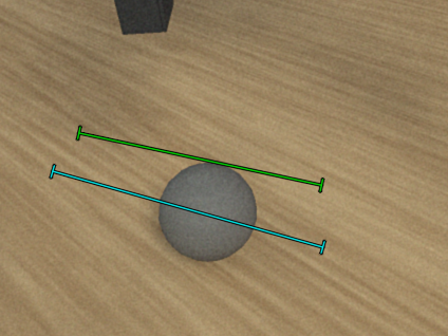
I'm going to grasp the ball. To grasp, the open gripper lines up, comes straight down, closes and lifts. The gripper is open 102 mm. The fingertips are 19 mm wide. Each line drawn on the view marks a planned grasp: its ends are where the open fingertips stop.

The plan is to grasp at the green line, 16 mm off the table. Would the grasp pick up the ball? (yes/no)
no
